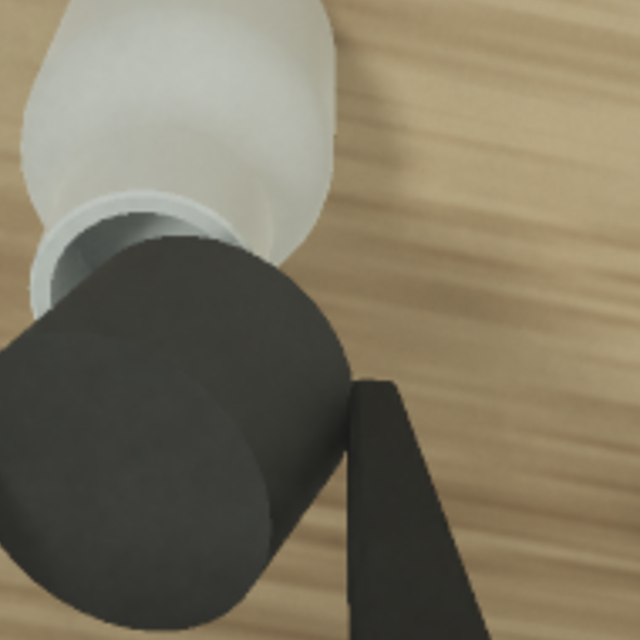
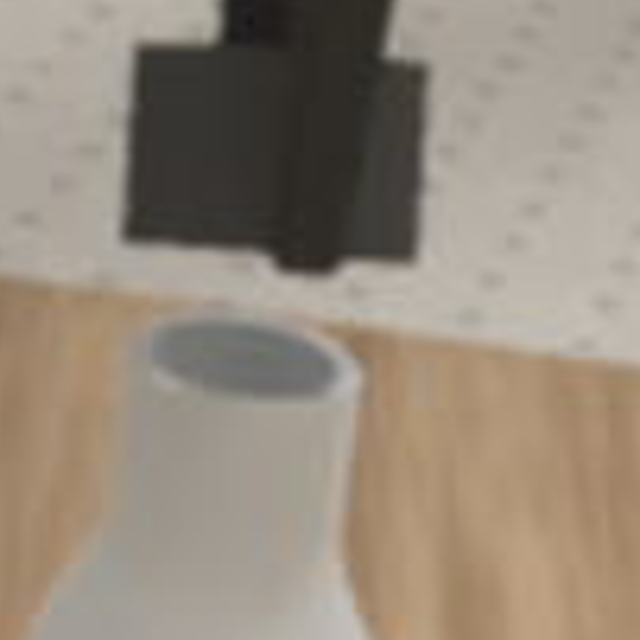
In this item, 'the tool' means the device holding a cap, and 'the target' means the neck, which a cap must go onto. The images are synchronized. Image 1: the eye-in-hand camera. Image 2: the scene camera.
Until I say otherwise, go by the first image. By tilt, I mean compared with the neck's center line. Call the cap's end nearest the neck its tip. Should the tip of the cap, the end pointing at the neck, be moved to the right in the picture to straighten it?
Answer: No

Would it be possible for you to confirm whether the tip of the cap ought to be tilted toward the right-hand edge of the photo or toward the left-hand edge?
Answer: It ought to be tilted toward the left-hand edge.

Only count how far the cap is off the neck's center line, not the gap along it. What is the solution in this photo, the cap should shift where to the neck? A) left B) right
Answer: A

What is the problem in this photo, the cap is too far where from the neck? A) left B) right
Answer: B
